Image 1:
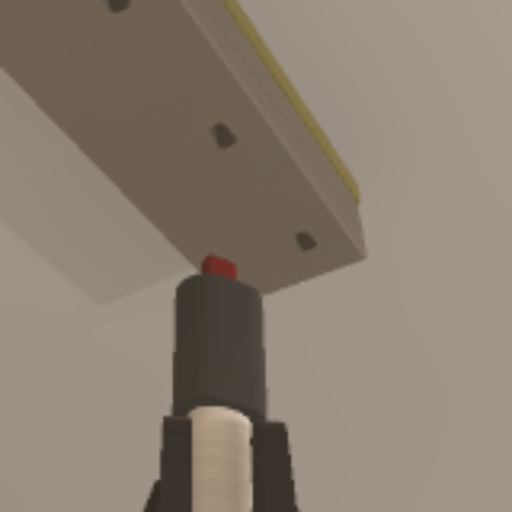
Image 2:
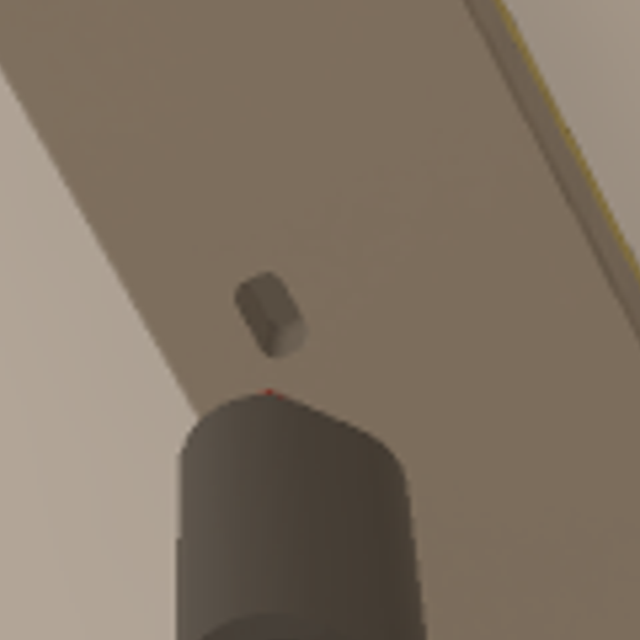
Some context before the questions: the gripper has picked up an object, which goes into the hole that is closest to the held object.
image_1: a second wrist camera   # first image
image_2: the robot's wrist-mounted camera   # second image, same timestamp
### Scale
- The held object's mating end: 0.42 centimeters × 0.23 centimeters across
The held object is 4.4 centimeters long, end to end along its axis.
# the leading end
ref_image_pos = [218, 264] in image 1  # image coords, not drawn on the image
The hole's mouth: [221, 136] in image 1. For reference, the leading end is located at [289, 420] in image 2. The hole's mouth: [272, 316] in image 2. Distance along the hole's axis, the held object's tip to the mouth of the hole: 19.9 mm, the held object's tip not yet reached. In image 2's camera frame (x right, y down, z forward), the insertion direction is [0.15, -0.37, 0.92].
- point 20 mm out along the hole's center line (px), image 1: [235, 258]
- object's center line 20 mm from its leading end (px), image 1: [219, 391]
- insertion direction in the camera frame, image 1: [-0.03, -0.86, 0.51]
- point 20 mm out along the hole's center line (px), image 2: [246, 443]
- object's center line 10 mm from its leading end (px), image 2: [295, 527]
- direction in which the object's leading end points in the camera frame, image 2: [0.06, -0.51, 0.86]
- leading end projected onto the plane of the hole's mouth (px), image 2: [310, 295]
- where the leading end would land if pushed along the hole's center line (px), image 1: [205, 143]

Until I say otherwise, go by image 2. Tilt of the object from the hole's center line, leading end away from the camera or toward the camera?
toward

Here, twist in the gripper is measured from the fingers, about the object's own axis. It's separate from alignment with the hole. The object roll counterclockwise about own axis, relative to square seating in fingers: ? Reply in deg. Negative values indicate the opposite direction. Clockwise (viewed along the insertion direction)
-24

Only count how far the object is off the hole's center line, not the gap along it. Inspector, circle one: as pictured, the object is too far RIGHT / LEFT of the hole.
Right

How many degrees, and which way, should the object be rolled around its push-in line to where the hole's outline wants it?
34° clockwise.

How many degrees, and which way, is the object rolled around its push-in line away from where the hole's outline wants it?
34° counterclockwise.

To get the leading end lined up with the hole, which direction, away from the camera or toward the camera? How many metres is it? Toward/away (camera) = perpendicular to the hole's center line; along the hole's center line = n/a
0.002 m away

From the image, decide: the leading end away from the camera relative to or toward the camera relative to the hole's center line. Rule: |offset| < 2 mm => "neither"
neither
